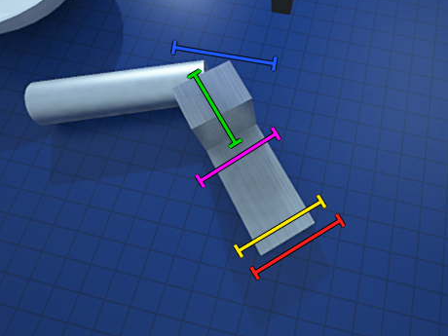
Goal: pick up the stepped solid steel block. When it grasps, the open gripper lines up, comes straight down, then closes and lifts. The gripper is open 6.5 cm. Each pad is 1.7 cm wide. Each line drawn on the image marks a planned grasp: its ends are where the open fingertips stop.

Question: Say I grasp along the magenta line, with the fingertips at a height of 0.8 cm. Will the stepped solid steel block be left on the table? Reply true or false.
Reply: false
